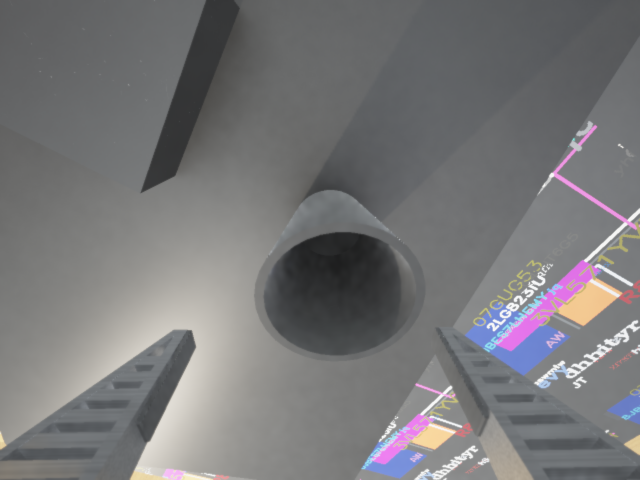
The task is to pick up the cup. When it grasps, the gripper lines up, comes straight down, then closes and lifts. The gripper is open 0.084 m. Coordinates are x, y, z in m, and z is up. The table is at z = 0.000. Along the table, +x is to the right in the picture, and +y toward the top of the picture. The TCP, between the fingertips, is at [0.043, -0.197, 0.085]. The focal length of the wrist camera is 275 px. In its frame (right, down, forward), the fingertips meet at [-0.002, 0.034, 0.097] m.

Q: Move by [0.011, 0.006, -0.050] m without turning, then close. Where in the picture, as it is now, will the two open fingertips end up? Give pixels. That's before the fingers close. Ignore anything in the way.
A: [252, 254] and [417, 254]

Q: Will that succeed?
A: Yes.
